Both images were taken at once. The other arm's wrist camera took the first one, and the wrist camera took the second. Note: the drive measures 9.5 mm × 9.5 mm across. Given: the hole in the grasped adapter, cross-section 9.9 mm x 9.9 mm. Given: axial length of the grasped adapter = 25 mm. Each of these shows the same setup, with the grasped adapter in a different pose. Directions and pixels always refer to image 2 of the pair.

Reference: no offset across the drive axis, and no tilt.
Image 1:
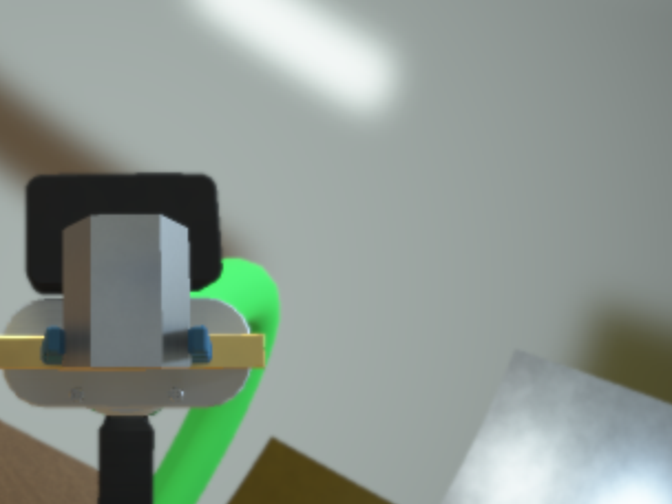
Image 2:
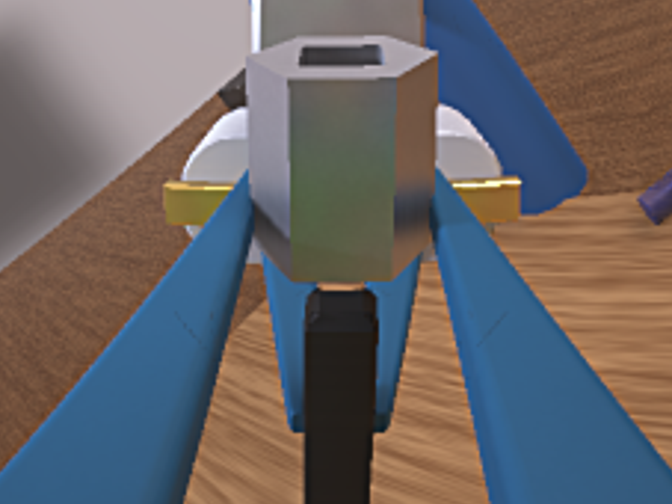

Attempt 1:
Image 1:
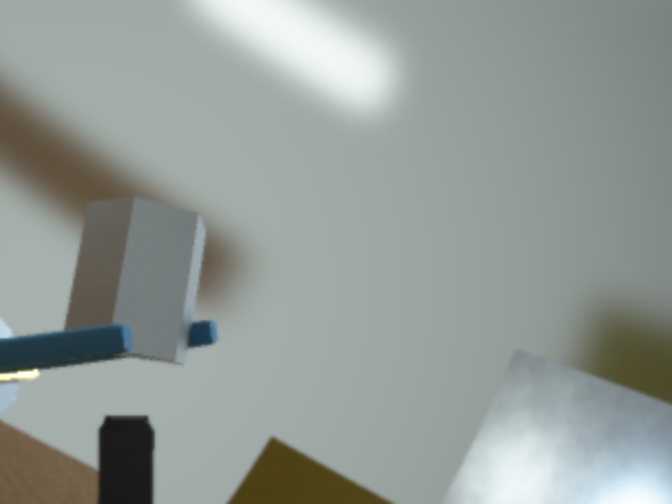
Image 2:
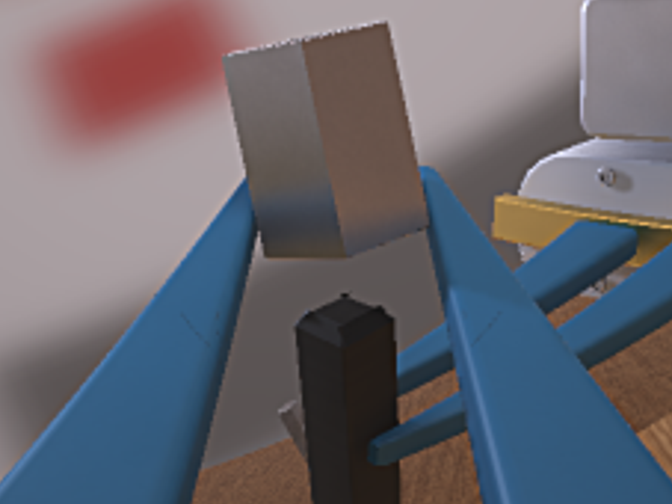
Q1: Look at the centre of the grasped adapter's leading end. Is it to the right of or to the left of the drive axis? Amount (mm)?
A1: right, 1 mm
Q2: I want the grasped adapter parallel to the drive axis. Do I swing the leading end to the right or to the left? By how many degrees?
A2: left, 7°
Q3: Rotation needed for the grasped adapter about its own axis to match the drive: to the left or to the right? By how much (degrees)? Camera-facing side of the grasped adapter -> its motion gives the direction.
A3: left, 16°
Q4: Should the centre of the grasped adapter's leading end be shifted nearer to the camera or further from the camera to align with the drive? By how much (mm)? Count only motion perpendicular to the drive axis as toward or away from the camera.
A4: nearer, 1 mm
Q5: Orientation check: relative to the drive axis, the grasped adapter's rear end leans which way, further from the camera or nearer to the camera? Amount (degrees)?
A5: further, 8°
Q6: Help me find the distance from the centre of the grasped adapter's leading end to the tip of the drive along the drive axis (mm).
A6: 11 mm

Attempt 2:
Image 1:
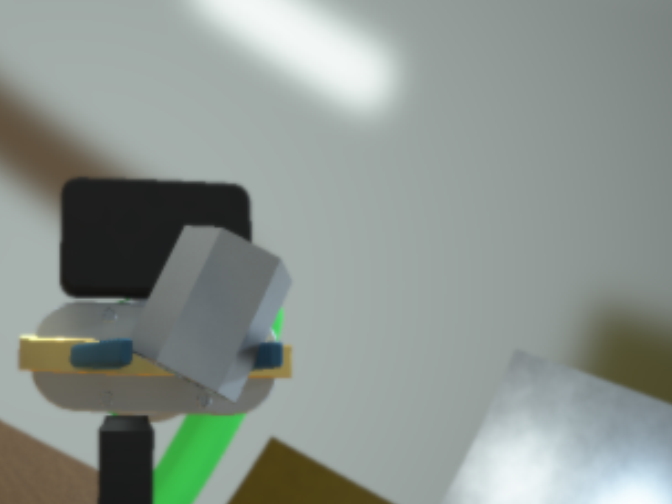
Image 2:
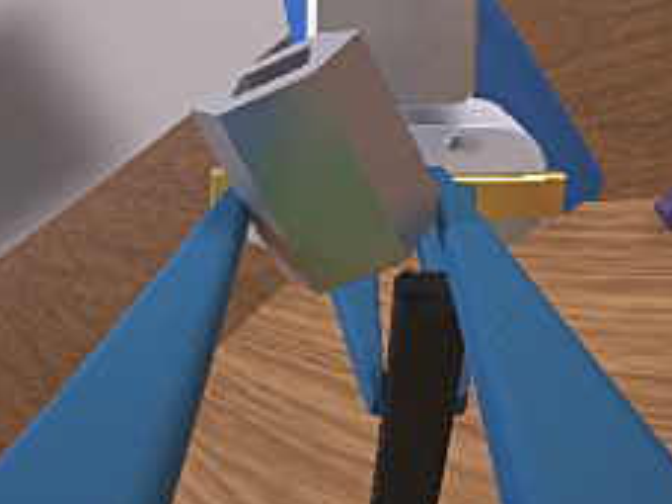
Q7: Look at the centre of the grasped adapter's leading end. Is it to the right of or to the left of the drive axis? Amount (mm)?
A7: left, 9 mm
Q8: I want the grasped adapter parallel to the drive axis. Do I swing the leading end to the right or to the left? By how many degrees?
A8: left, 27°
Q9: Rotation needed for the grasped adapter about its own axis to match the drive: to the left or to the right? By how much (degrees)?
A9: left, 1°
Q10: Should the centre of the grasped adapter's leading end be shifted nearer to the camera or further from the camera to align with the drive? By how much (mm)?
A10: further, 2 mm
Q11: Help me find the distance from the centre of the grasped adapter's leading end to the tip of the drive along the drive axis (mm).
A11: 7 mm

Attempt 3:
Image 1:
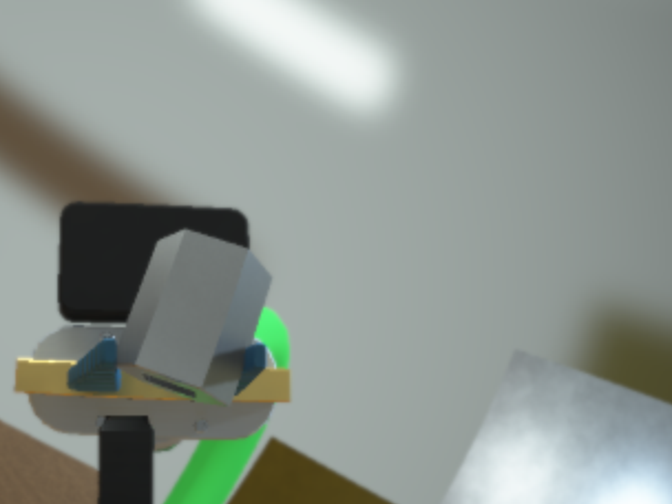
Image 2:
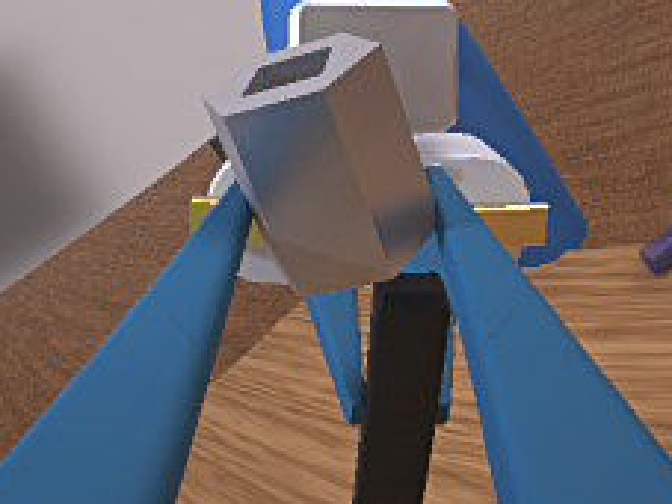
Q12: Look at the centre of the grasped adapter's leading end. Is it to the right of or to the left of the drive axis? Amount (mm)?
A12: left, 8 mm
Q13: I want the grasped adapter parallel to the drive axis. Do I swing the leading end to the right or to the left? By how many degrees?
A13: left, 20°
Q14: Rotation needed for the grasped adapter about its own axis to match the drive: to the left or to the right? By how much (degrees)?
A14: right, 8°
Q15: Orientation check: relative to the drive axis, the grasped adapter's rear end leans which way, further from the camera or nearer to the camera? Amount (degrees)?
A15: nearer, 9°
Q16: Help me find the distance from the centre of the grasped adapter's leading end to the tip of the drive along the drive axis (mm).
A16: 5 mm

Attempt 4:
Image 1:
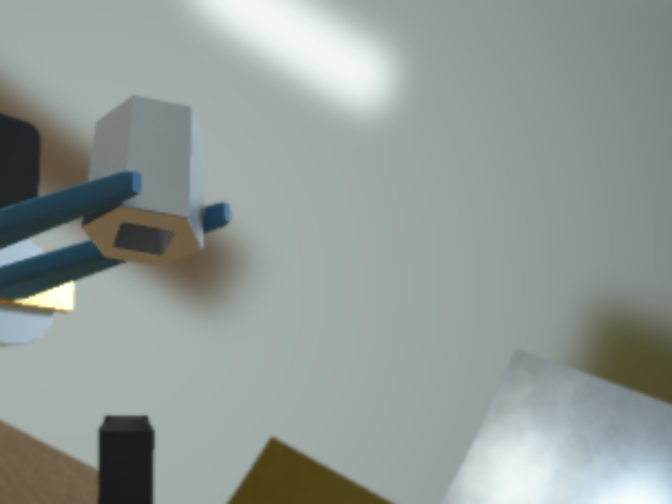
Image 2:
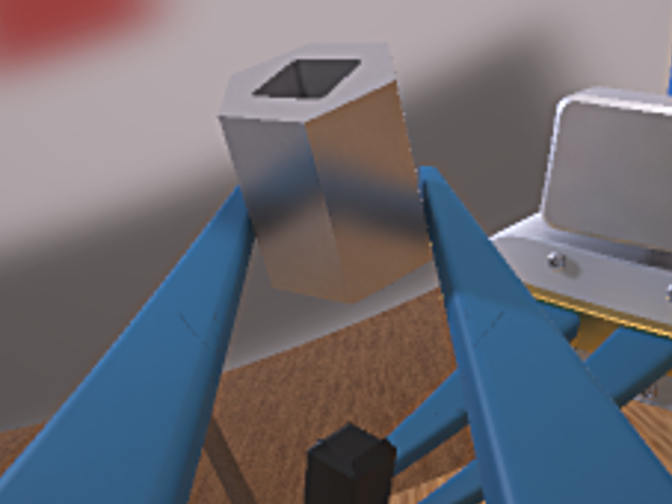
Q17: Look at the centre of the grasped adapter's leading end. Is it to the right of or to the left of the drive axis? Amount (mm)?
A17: left, 3 mm
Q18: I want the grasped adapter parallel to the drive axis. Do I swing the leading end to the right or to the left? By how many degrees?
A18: left, 14°
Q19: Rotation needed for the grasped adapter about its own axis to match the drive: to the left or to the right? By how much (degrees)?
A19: left, 11°
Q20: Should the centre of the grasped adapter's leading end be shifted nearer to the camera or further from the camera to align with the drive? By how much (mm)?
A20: nearer, 2 mm
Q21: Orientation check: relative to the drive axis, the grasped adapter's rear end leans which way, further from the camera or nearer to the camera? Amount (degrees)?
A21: nearer, 9°
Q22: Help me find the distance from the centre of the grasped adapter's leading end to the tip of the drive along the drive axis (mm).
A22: 32 mm
